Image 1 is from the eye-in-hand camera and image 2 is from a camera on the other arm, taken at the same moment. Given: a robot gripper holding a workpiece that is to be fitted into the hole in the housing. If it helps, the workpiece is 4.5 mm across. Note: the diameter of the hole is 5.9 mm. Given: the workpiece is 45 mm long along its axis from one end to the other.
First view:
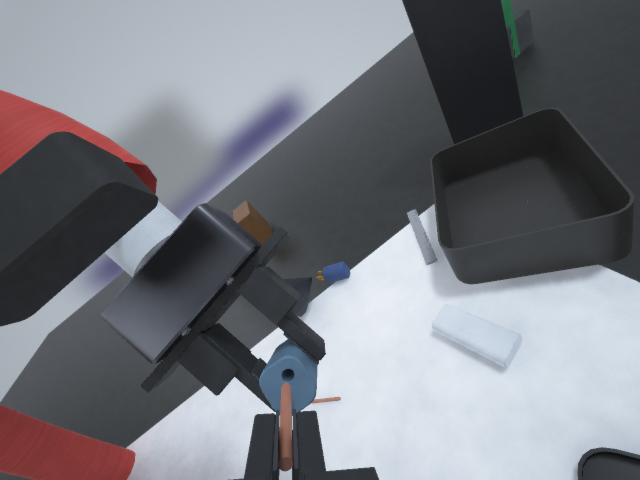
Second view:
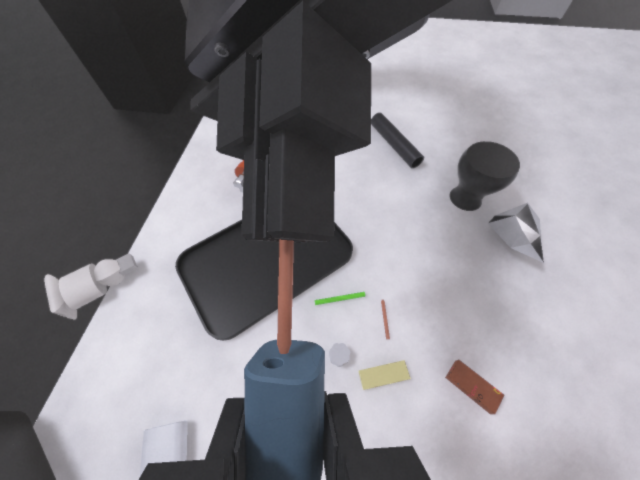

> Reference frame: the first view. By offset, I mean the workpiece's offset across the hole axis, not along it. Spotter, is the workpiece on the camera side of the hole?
No
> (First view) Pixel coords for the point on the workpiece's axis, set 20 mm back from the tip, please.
(286, 412)
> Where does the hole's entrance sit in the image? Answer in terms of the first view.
(288, 375)
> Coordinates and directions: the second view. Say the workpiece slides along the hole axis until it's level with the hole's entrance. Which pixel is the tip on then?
(283, 359)
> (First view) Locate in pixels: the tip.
(286, 385)
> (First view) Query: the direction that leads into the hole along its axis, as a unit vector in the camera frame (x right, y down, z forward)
[0.01, 0.10, 0.99]
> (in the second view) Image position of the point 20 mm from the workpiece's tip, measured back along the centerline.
(285, 287)
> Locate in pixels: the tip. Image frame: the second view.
(284, 352)
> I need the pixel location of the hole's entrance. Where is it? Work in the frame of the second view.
(273, 362)
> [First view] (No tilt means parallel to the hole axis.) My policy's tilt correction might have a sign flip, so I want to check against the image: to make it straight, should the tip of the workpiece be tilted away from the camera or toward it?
The tip should be tilted away from the camera.
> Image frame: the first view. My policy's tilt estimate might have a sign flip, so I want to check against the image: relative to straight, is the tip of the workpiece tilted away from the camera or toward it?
The tip is tilted toward the camera.
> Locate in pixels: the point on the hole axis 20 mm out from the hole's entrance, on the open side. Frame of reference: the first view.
(282, 394)
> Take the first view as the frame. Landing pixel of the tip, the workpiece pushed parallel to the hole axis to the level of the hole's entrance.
(286, 383)
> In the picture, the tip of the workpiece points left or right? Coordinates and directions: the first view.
left
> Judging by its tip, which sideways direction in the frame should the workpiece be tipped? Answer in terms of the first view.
Right
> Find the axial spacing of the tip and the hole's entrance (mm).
2.1
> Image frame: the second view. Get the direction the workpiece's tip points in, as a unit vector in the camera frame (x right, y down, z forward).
[-0.02, 1.00, -0.07]
